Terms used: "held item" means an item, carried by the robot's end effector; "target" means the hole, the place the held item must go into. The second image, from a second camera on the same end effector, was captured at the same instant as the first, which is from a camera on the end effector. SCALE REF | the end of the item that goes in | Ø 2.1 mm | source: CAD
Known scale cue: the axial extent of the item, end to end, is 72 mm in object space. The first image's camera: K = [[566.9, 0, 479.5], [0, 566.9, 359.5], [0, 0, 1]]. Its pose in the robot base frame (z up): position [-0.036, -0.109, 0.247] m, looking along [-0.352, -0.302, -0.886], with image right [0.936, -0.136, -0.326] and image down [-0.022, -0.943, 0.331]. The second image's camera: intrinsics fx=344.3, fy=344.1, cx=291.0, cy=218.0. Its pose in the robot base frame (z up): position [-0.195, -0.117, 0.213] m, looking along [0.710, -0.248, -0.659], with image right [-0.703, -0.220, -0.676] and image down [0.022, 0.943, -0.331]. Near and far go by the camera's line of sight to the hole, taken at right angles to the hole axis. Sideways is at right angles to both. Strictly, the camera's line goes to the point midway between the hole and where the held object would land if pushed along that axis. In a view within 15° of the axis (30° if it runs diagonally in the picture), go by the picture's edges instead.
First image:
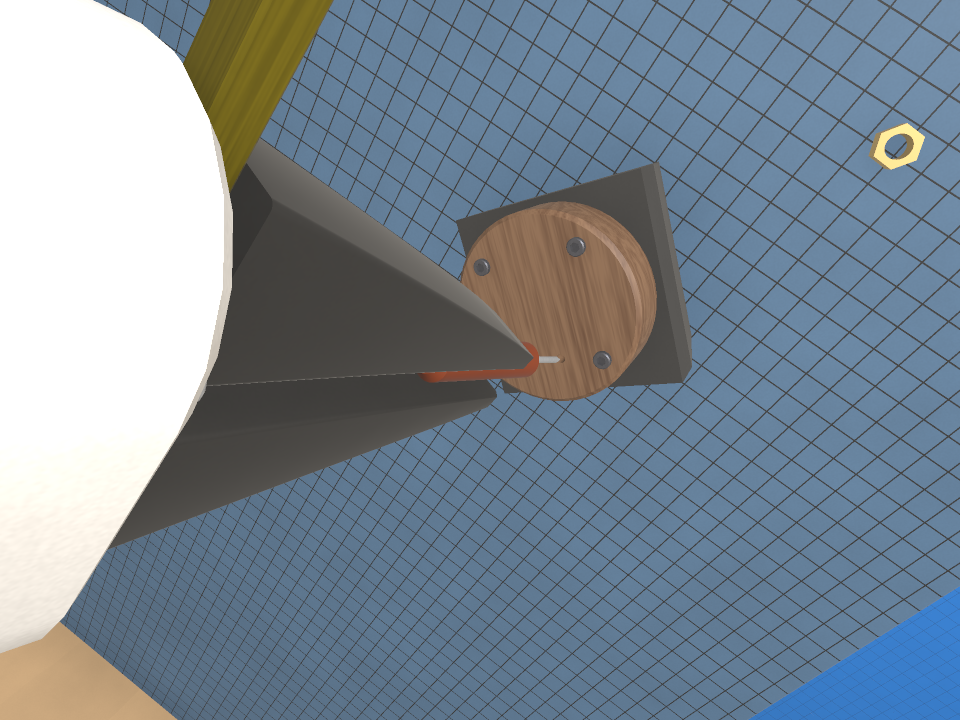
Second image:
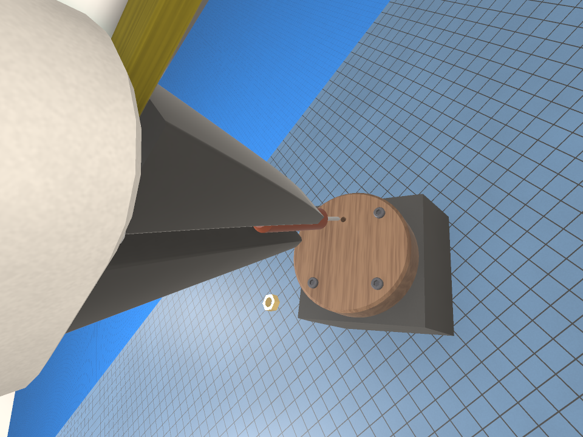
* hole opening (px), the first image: (560, 358)
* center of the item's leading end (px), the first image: (559, 359)
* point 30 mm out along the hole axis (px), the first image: (521, 393)
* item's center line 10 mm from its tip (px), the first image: (546, 359)
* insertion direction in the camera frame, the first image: [0.51, -0.36, 0.78]
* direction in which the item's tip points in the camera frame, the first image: [0.54, 0.00, 0.84]
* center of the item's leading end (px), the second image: (340, 218)
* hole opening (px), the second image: (343, 219)
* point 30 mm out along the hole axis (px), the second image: (319, 197)
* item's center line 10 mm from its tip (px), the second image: (332, 218)
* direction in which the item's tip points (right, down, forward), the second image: [0.54, 0.00, 0.84]
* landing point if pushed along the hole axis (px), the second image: (342, 220)
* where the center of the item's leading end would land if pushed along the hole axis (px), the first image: (562, 357)

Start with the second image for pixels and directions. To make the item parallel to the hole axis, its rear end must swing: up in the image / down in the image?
up

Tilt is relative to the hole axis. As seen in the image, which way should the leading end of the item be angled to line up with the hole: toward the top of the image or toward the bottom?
bottom

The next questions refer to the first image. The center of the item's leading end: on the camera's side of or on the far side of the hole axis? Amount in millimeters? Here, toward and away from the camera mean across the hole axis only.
camera's side, 0.9 mm

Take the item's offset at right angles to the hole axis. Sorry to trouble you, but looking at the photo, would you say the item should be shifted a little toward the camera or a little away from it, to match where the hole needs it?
away
